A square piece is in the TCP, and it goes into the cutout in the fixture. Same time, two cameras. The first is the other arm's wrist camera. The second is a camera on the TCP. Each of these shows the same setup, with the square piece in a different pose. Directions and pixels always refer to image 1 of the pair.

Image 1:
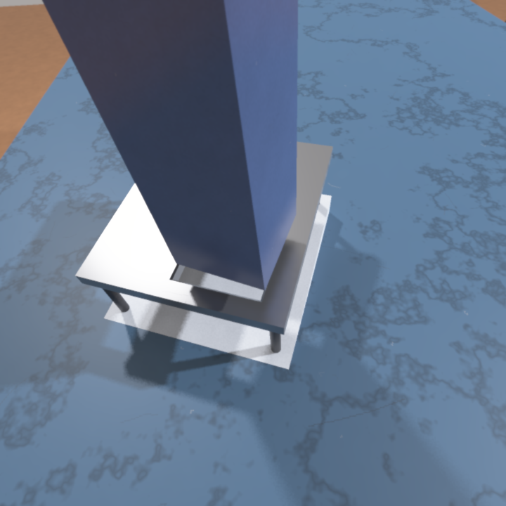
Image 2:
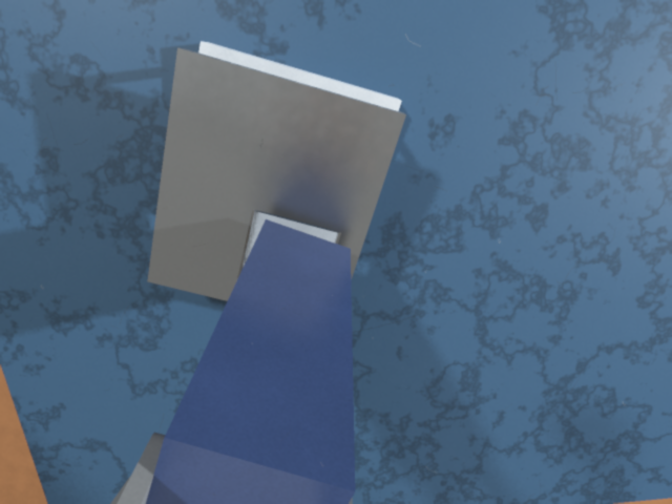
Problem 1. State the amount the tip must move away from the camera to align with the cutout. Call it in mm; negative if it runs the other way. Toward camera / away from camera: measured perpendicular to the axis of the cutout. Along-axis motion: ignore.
+1
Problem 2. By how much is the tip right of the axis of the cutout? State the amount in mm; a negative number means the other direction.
+4
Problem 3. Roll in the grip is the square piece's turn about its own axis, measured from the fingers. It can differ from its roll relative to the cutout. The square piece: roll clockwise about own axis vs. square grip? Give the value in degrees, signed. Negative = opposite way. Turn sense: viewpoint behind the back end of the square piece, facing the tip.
0.0
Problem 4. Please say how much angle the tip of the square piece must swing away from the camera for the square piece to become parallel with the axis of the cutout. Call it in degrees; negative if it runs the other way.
-0.9
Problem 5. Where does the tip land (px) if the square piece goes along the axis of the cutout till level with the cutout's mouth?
[239, 251]
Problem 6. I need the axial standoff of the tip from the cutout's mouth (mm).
10 mm

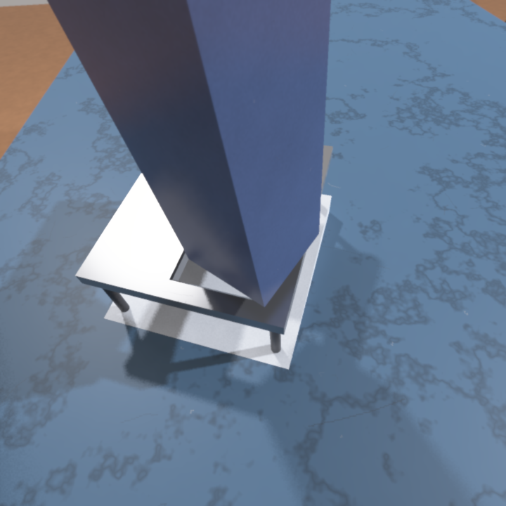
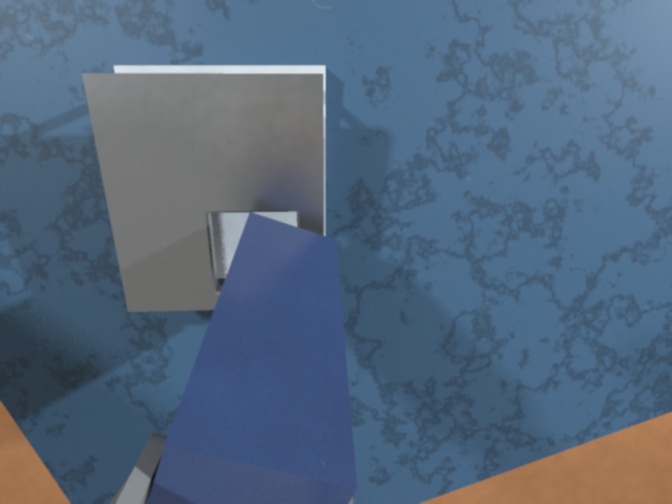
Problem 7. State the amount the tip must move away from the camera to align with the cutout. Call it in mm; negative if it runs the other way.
+6
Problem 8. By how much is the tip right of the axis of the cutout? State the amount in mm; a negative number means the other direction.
+10
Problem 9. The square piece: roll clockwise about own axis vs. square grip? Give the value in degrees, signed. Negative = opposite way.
+0.2
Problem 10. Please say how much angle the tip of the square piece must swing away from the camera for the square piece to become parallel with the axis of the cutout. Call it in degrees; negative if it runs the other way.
-2.9
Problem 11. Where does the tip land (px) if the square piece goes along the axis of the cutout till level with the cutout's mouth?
[255, 258]
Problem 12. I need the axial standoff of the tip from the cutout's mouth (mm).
9 mm
